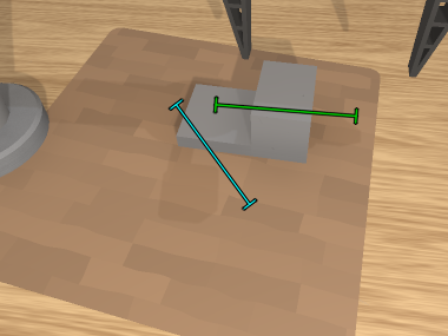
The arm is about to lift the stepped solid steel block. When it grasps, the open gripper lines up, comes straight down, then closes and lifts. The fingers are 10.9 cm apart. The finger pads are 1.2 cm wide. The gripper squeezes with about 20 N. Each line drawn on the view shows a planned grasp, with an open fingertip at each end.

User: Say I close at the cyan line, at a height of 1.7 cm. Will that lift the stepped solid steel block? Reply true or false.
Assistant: false
